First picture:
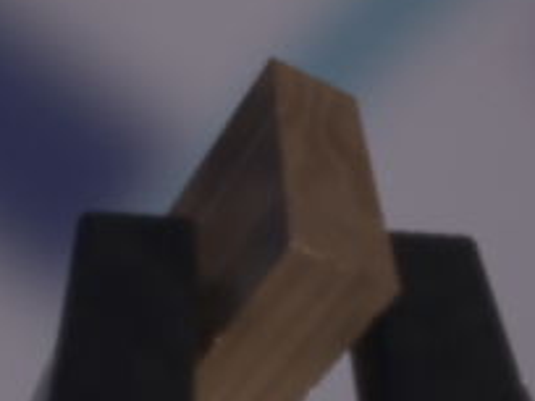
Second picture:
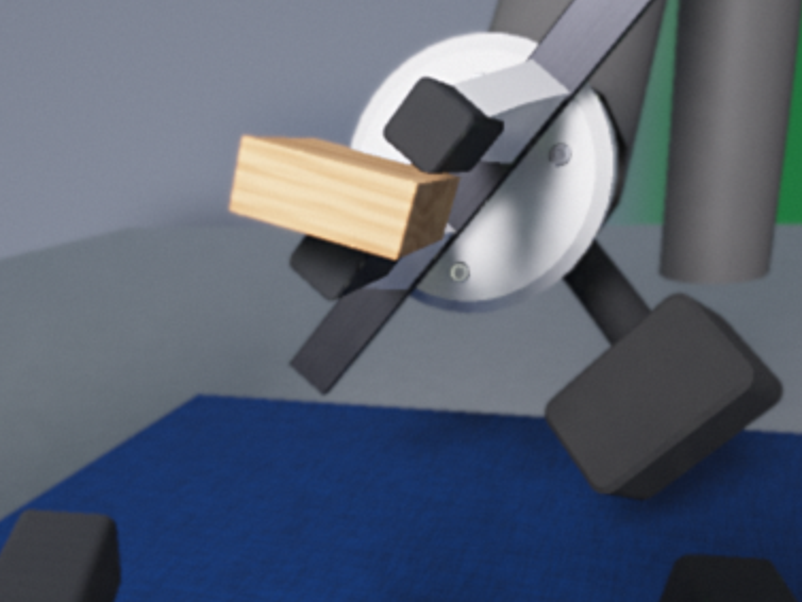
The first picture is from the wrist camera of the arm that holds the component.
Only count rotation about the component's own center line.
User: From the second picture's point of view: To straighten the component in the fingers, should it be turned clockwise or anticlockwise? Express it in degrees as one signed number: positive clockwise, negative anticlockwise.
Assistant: +24
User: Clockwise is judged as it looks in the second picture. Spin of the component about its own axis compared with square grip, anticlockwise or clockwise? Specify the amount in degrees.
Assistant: 24° anticlockwise
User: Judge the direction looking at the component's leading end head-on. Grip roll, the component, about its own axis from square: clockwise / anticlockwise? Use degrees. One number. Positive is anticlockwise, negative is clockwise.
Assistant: +24
